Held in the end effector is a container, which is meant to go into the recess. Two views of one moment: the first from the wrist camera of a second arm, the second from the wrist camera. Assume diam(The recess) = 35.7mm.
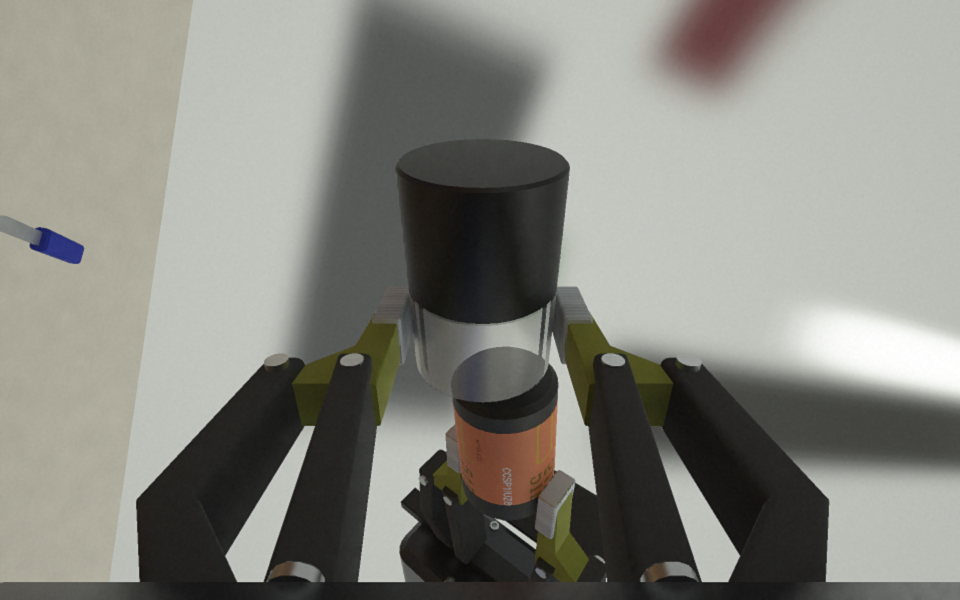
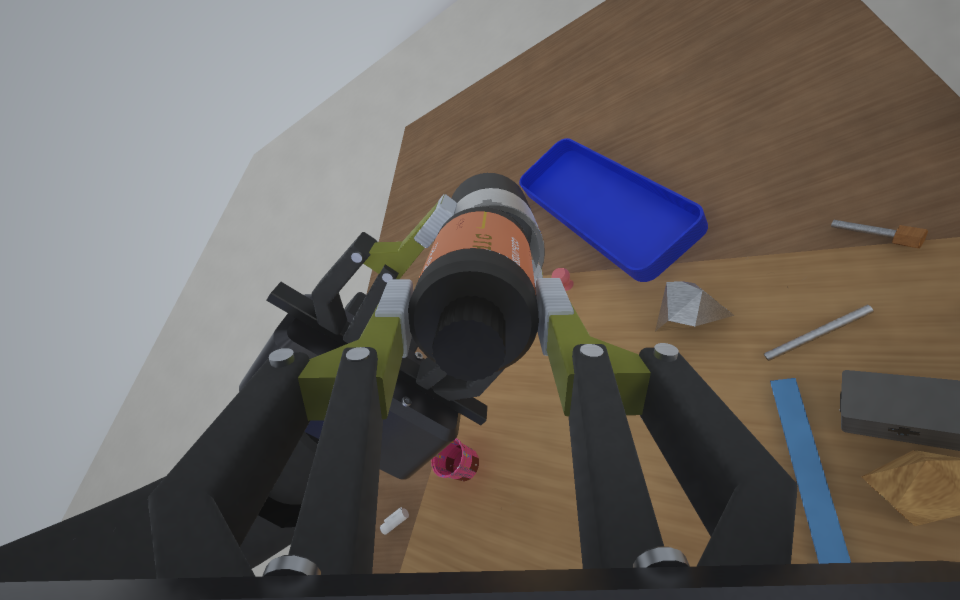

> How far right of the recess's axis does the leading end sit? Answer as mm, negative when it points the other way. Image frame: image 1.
+6.8
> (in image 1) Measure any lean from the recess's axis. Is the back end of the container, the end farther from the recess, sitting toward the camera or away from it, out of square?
Toward the camera
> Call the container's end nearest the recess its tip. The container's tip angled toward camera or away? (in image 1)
away
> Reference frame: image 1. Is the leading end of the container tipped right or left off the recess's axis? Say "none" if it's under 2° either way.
left
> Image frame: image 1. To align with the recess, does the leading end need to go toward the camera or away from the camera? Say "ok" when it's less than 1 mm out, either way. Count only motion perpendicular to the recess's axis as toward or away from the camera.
toward
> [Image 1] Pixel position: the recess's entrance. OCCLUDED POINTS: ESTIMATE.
(482, 354)
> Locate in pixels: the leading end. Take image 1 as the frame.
(504, 375)
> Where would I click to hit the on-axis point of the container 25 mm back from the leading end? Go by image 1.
(506, 430)
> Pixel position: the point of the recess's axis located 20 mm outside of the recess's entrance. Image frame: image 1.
(482, 400)
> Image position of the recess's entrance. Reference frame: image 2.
(493, 255)
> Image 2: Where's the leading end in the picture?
(482, 251)
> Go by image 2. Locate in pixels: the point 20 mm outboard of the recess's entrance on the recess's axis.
(496, 276)
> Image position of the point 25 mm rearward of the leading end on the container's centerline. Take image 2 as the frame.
(478, 281)
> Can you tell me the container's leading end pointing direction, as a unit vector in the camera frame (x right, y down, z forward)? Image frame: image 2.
[0.05, -0.46, 0.89]
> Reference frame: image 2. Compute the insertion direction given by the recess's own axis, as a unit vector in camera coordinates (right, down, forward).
[-0.02, -0.46, 0.89]
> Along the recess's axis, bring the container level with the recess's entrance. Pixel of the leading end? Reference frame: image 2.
(481, 242)
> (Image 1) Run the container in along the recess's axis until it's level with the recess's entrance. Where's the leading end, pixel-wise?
(504, 351)
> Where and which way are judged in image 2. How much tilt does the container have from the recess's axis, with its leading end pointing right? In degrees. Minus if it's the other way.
+4
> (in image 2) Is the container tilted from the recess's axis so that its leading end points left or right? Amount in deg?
right, 4°
